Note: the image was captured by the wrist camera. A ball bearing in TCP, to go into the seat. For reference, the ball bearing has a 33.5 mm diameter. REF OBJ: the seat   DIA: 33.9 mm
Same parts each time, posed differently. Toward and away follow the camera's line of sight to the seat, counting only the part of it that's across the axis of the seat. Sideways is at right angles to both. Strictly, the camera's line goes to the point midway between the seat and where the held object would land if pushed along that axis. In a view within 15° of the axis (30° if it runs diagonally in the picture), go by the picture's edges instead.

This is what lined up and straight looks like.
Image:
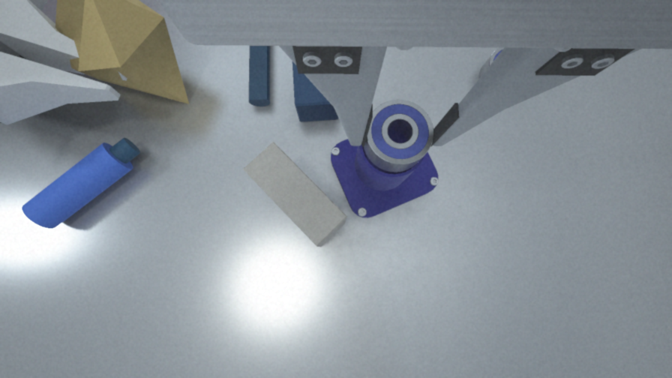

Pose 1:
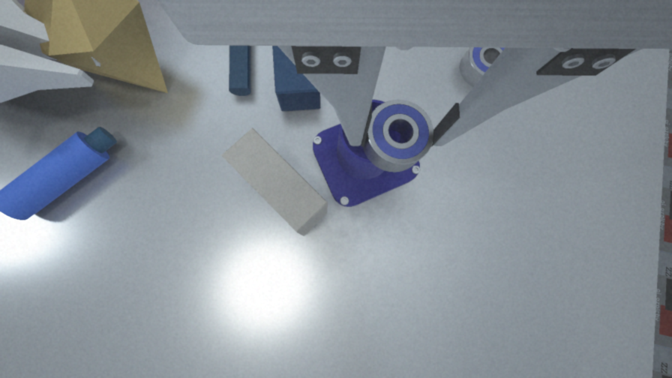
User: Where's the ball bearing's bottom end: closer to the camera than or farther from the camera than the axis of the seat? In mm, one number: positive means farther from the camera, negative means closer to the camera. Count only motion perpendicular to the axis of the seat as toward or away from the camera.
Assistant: -2
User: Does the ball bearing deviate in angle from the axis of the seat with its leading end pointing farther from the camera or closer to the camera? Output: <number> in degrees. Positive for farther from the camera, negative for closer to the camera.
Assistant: -1
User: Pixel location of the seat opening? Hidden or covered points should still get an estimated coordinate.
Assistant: [372, 130]

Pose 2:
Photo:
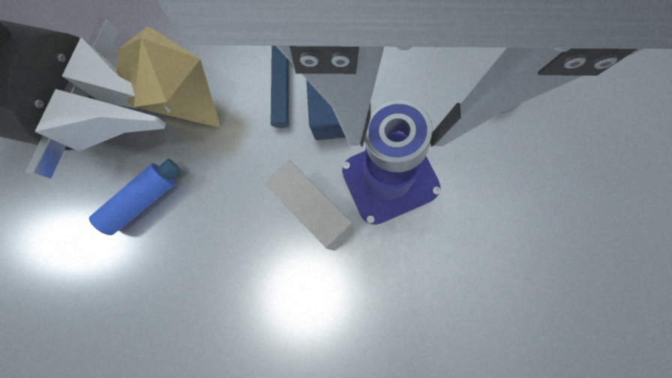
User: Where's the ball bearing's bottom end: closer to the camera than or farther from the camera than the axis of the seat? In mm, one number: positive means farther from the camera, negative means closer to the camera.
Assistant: 0
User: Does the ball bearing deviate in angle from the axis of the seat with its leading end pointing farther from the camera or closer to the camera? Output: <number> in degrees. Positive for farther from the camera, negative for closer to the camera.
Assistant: 0
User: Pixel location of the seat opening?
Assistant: [392, 159]

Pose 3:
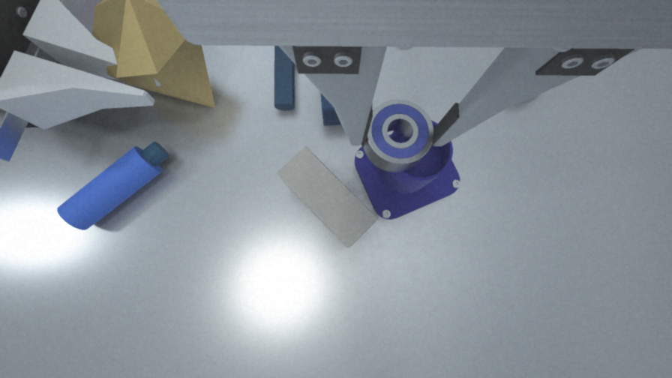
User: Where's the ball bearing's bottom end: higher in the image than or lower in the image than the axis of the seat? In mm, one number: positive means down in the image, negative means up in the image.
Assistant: -1
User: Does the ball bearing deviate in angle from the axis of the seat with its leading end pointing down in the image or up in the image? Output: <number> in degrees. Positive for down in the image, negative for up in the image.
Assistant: 1
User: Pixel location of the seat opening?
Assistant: [420, 148]

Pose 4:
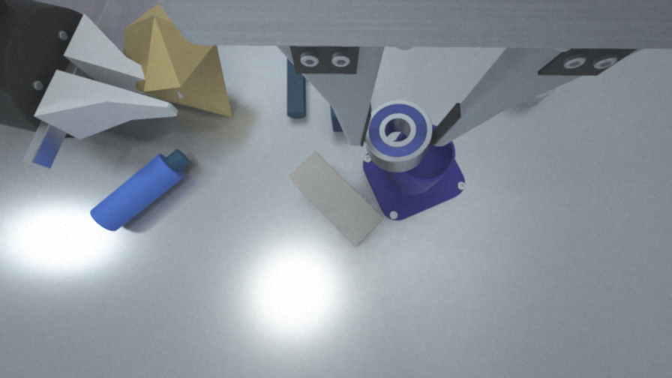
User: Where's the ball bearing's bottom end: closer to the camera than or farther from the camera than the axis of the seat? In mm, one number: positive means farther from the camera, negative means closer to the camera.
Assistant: -11
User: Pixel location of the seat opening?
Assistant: [424, 151]

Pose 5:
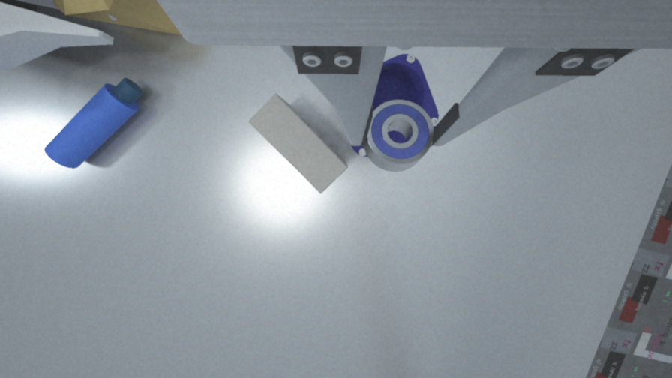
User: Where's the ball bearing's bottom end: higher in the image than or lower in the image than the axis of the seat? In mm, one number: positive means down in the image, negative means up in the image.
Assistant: 26
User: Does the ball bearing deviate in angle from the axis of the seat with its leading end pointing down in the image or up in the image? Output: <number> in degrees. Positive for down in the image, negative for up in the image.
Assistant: 18
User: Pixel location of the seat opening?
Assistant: [393, 94]

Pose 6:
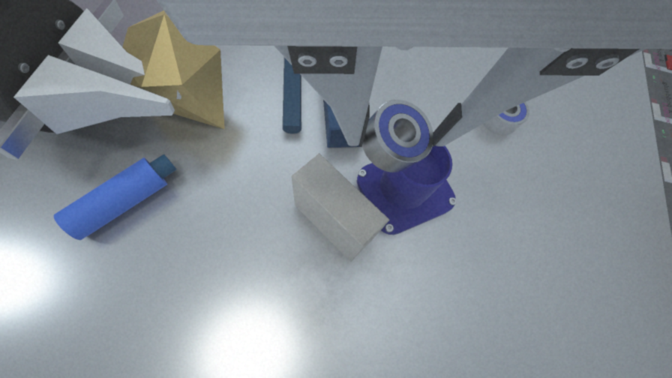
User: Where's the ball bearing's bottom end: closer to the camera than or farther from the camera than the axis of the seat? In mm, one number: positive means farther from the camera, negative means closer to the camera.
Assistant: -18
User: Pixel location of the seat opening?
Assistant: [423, 159]
